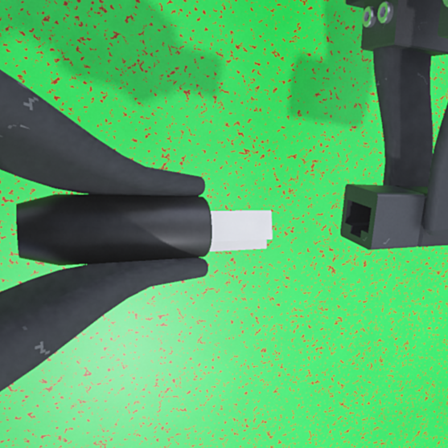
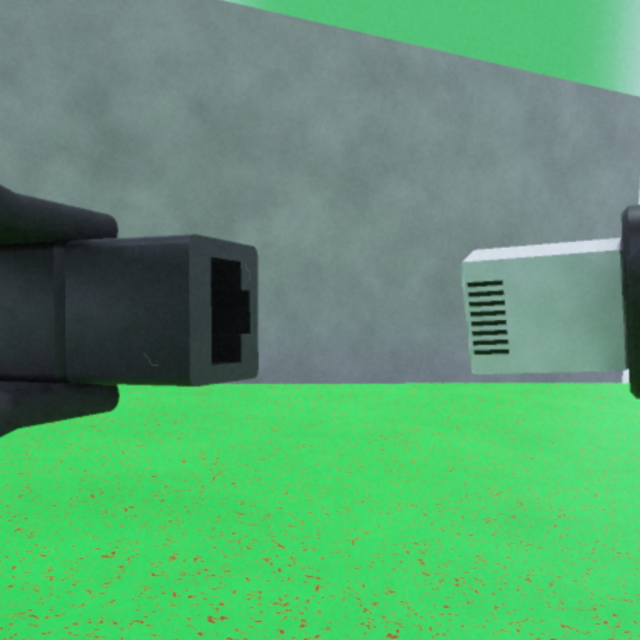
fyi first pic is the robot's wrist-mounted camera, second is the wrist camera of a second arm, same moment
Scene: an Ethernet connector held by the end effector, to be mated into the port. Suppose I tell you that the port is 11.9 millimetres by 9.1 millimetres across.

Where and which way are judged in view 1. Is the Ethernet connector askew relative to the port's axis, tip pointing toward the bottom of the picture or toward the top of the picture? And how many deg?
0 deg
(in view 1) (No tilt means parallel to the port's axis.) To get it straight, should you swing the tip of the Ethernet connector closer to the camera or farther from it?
closer
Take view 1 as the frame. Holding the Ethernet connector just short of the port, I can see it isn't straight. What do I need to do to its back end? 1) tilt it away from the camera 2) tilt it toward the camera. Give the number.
1
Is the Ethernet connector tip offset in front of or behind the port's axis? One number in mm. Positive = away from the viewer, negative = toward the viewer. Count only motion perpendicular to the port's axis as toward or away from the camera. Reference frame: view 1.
1
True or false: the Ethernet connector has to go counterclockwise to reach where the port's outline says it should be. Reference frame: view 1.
False.
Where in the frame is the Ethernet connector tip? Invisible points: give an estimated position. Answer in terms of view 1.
[262, 225]
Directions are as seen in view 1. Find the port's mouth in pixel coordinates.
[357, 215]
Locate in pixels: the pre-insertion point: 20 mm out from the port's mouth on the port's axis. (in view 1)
[291, 216]
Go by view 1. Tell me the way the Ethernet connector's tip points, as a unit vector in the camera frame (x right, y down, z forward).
[0.83, -0.04, 0.55]
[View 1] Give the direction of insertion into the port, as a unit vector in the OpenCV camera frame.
[0.86, -0.04, 0.51]
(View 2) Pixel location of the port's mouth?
[226, 311]
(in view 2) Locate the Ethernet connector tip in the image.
[471, 311]
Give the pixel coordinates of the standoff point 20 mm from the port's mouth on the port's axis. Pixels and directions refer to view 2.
[395, 309]
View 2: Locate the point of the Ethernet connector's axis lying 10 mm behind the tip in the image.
[572, 305]
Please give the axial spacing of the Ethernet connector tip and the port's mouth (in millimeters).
28
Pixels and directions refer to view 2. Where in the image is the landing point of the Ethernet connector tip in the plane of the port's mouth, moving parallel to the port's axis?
[236, 313]
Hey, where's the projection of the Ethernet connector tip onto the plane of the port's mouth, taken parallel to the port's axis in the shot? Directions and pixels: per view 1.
[356, 223]
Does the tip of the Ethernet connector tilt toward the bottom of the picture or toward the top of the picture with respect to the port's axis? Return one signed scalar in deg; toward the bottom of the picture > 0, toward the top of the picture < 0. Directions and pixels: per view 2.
3
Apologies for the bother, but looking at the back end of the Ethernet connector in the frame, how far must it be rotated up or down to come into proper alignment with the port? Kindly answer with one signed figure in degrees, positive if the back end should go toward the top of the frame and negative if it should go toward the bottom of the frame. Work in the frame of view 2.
-3°
